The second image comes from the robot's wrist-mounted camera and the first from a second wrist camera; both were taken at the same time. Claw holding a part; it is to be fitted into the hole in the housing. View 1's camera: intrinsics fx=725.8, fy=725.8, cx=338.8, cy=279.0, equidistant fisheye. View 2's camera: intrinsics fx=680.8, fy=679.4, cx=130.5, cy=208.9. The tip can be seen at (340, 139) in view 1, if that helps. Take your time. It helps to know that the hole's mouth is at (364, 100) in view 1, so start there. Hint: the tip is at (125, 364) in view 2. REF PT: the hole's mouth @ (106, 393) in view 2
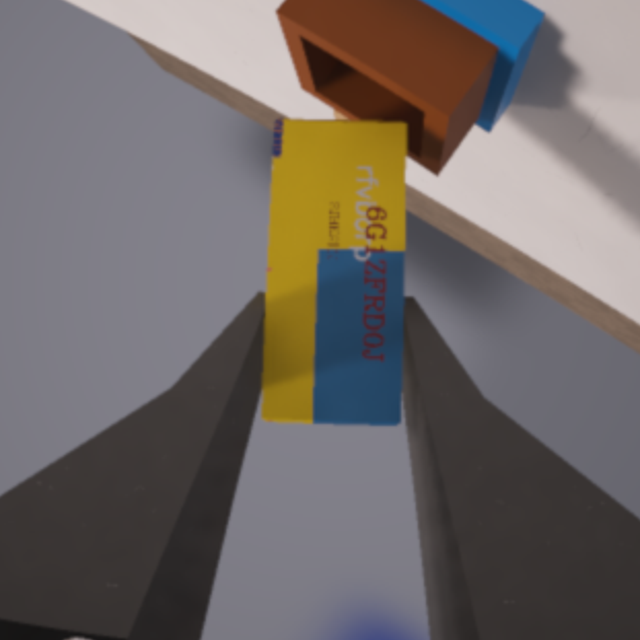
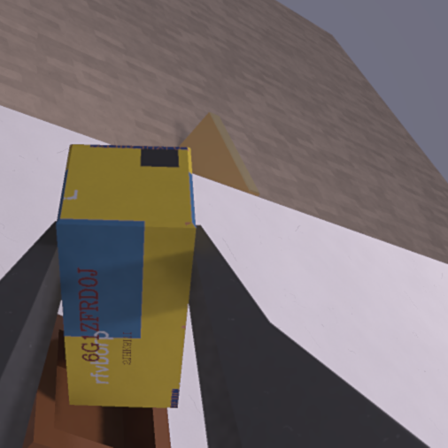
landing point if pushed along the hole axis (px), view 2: (105, 382)
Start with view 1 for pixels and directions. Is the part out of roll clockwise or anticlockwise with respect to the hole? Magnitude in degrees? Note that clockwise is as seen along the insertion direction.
4° clockwise
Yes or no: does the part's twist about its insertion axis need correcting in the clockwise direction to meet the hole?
No
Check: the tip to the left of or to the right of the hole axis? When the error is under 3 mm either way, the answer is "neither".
neither
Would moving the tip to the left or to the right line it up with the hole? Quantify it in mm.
1.2 mm left
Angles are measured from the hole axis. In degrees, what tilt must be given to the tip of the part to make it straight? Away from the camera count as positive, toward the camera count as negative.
-9°
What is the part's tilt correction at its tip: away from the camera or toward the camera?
The tip needs 9° toward the camera.
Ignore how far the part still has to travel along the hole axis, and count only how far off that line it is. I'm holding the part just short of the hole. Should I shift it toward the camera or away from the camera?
I should shift it toward the camera.
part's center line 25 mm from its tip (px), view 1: (337, 237)
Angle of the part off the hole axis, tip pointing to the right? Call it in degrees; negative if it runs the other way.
-33
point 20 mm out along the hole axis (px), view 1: (316, 163)
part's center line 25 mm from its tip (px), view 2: (126, 307)
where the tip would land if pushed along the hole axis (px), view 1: (365, 106)
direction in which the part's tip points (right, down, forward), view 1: [0.03, -0.99, 0.13]
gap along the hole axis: 10.7 mm
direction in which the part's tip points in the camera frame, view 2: [-0.01, 0.77, 0.64]
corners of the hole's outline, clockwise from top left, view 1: (299, 34), (425, 112), (420, 158), (315, 91)
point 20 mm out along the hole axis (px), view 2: (144, 358)
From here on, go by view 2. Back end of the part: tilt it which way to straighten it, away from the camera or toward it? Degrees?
Away from the camera, 22°
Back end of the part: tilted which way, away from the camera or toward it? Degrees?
Toward the camera, 22°
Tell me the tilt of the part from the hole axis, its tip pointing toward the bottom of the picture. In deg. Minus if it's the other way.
26
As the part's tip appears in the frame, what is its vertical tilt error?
Tip tilted down
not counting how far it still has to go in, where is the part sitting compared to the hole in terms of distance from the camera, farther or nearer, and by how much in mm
farther, 2.8 mm
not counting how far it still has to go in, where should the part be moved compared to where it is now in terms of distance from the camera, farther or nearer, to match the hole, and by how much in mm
nearer, 2.8 mm
